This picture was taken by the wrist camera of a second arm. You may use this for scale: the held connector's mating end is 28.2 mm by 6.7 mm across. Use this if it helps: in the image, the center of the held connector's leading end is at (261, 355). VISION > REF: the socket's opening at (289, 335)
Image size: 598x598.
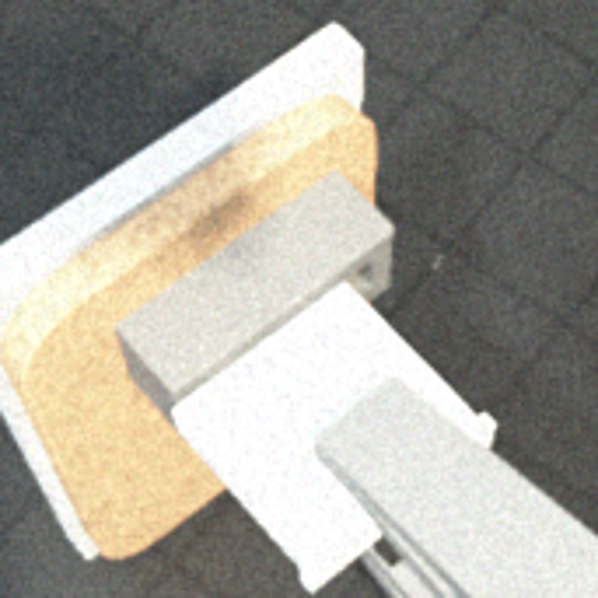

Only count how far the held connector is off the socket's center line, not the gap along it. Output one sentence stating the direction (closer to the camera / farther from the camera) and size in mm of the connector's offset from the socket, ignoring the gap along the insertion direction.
The connector is 3 mm closer to the camera.
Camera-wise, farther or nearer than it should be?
Nearer
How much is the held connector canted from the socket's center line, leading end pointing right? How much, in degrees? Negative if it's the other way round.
0
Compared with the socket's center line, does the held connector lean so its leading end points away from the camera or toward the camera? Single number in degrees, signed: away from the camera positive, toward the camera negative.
0
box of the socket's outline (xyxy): [199, 259, 372, 412]
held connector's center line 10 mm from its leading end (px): (311, 409)
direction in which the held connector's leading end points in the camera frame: [-0.65, -0.70, 0.29]
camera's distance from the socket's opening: 18.1 cm
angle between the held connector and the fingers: 0°
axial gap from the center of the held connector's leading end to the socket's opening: 0 mm
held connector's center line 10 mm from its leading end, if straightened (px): (311, 409)
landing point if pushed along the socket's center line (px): (259, 353)
